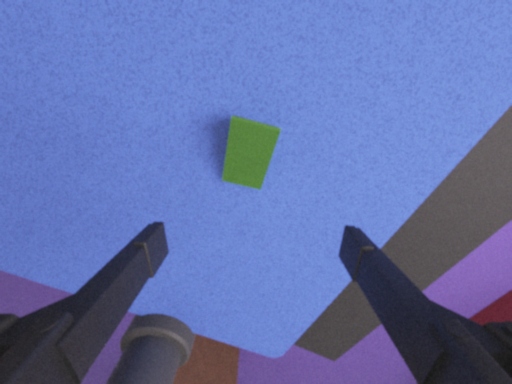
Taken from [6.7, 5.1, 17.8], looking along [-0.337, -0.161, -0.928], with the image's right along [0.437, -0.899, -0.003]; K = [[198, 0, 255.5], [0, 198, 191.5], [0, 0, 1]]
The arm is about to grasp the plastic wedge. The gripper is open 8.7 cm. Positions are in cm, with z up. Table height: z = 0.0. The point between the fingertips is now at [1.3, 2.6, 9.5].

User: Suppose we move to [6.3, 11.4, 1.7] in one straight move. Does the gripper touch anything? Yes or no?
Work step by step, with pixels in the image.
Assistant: Path of the gripper's tip: [254, 239] to [174, 75]
Height above the table: 9.5 cm to 1.7 cm
Nothing is in the way.
Answer: No

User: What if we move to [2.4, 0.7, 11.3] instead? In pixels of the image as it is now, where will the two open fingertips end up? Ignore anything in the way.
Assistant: [201, 259] and [411, 263]

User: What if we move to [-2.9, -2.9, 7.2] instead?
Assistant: [237, 292] and [357, 294]

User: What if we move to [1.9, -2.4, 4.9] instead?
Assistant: [260, 219] and [376, 222]

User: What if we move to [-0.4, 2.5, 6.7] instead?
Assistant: [179, 232] and [311, 235]
